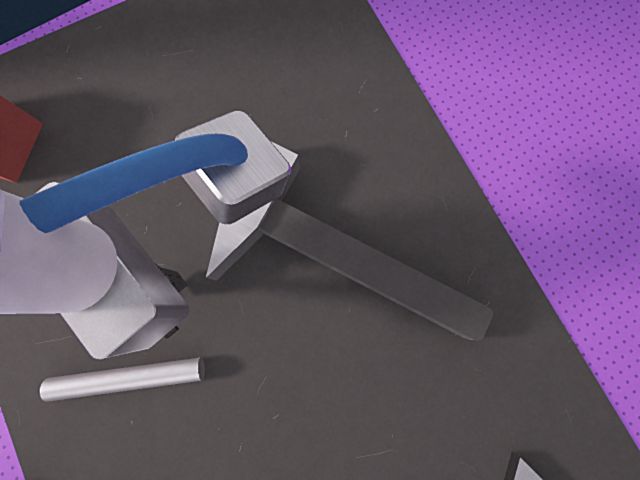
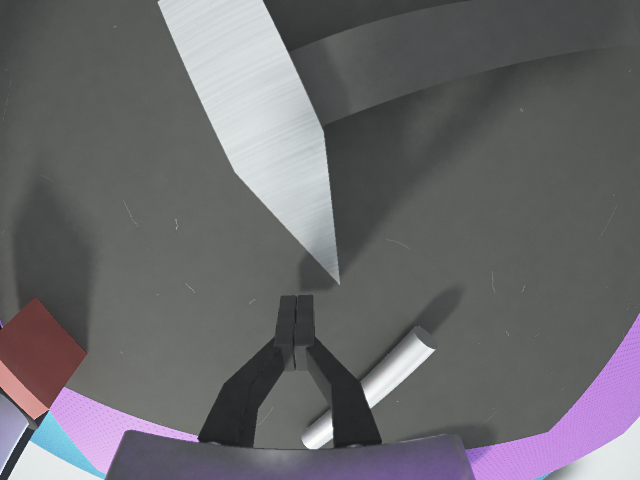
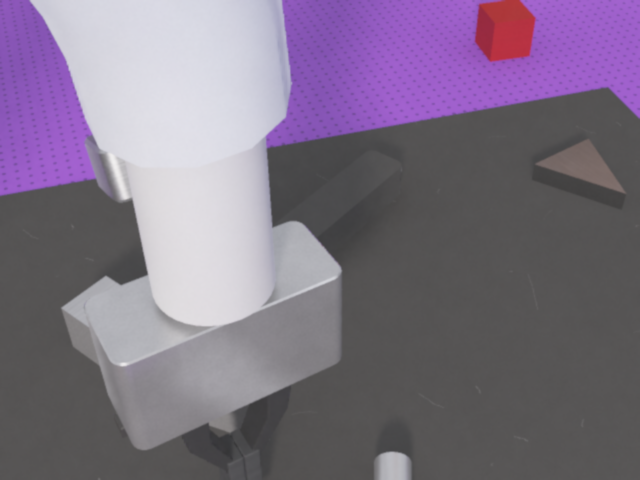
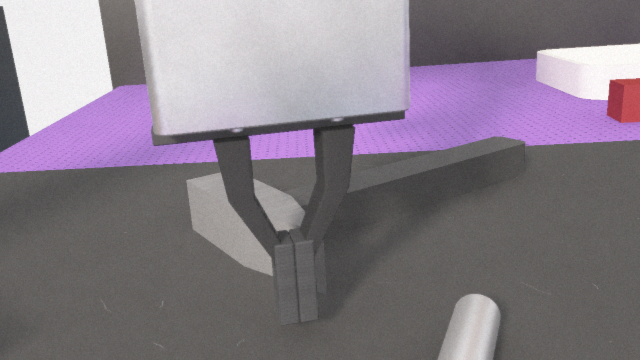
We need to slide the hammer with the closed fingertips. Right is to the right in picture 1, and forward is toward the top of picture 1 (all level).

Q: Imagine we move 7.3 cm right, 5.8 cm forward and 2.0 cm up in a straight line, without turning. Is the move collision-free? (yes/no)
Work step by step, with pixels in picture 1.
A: Path of the gripper's tip: (175, 284) to (264, 207)
Height above the table: 0.8 cm to 2.8 cm
After 3.0 cm, a finger hits the hammer at (210, 261).
Answer: no
